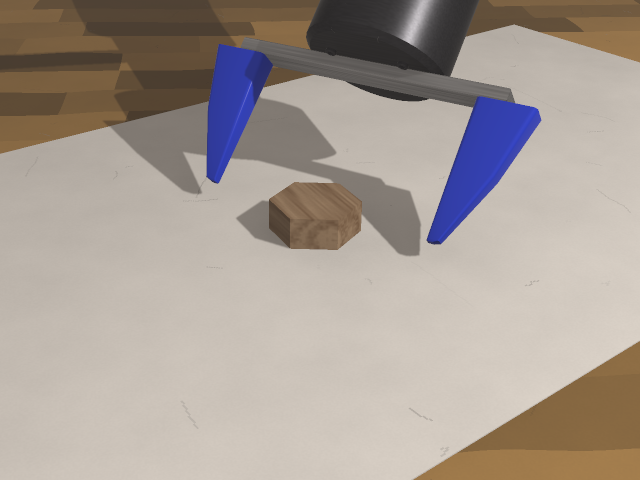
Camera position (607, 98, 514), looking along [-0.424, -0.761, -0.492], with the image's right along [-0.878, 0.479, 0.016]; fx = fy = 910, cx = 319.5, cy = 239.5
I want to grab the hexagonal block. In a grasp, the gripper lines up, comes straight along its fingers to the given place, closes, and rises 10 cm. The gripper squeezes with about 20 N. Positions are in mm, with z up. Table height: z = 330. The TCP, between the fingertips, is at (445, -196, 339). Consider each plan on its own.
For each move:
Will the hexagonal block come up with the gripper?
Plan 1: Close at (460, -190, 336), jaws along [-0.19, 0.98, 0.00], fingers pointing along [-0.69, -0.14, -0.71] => No
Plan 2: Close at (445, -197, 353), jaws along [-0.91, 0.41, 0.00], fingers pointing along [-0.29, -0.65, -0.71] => No
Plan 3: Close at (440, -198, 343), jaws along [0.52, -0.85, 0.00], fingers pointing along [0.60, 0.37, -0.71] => Yes
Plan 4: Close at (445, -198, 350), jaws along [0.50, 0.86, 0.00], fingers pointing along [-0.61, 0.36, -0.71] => No
